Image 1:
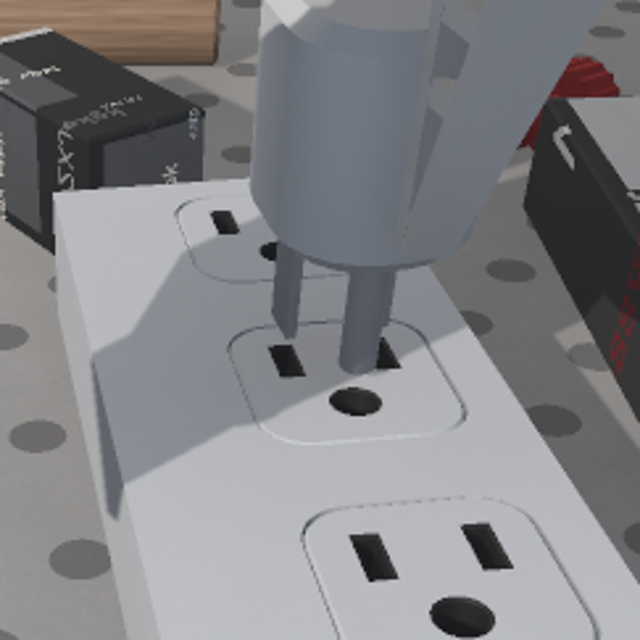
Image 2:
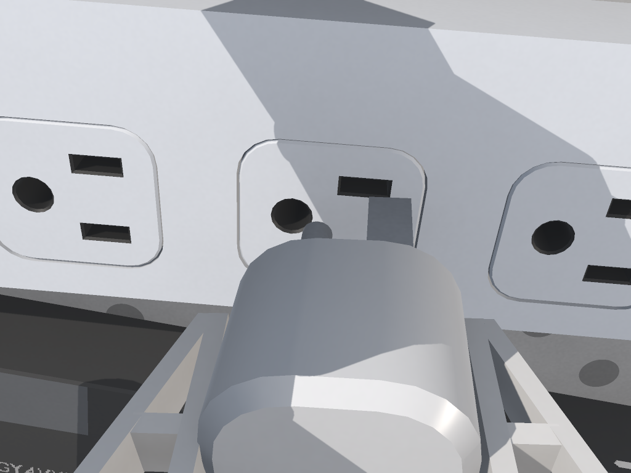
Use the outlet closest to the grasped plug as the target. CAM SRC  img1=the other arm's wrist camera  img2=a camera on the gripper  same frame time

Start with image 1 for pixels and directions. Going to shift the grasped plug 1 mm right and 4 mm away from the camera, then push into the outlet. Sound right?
Not yet. That move goes the wrong way. Roll the grasped plug 4 degrees clockwise, as seen from its back end. Shift the grasped plug 1 mm right and 4 mm towards the camera. Then guide it straight in.
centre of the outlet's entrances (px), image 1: (343, 377)
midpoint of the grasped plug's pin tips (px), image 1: (341, 342)
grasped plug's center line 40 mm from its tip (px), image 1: (382, 27)
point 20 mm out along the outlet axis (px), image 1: (360, 232)
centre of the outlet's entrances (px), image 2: (328, 219)
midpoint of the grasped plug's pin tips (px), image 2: (354, 233)
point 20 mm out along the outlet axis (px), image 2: (322, 300)
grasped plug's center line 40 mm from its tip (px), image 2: (338, 441)
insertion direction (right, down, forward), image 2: [0.06, -0.57, 0.82]
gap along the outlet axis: 3 mm
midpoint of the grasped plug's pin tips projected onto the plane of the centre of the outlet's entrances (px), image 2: (355, 224)
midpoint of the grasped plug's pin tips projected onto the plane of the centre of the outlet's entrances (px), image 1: (339, 359)

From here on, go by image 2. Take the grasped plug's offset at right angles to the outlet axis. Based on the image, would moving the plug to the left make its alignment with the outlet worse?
No

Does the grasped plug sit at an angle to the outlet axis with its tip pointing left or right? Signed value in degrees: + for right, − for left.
2

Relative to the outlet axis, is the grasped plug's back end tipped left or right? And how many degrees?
left, 2 degrees
